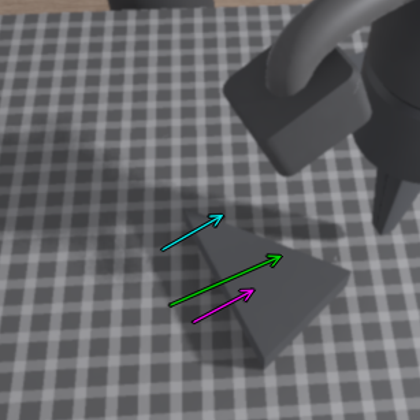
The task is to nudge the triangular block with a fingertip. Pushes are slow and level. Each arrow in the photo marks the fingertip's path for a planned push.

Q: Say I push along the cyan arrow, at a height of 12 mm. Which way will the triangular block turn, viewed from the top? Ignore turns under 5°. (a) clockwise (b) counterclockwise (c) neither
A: a
